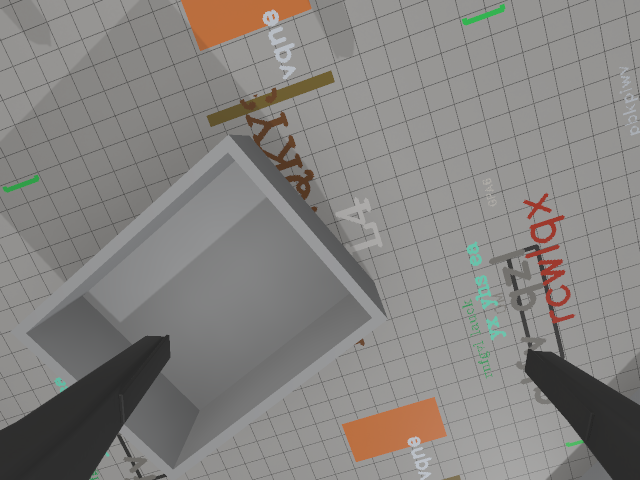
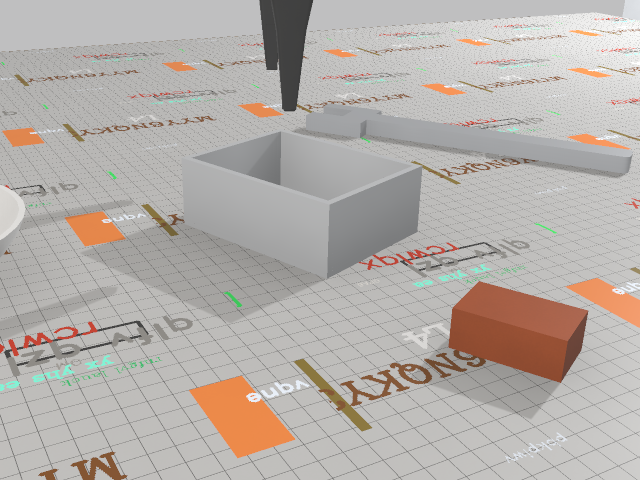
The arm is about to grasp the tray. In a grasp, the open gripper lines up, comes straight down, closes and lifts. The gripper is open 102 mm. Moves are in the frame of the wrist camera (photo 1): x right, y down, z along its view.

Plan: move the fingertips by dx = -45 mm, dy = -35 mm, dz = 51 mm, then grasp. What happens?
It slips out as the fingers close.

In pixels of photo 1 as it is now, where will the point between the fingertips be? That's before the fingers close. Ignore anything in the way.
(230, 233)
